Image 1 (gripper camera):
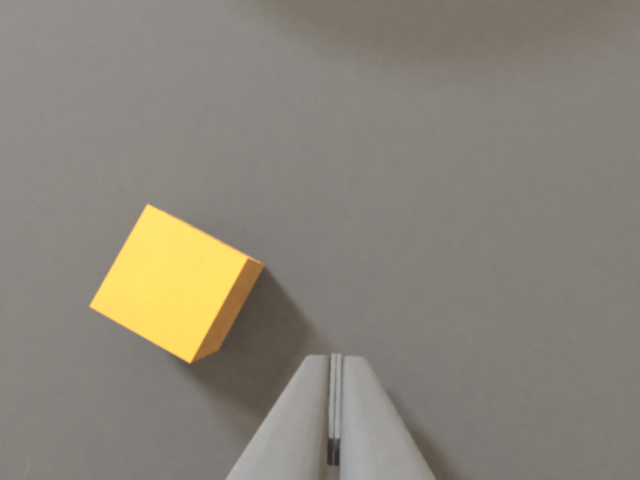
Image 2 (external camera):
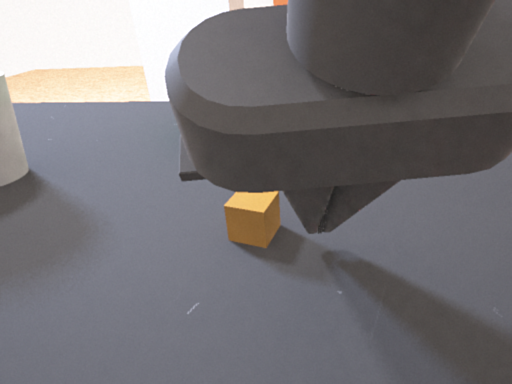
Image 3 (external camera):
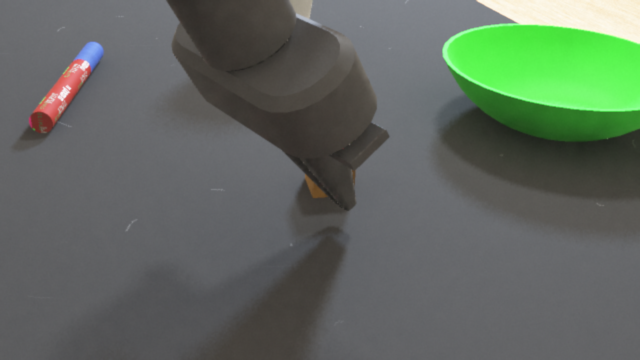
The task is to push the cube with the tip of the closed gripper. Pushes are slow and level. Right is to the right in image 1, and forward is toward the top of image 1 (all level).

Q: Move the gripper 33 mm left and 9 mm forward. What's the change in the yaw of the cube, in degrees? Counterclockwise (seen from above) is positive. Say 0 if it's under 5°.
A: -31

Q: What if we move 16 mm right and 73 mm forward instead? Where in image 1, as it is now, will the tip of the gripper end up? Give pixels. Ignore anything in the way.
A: (396, 68)
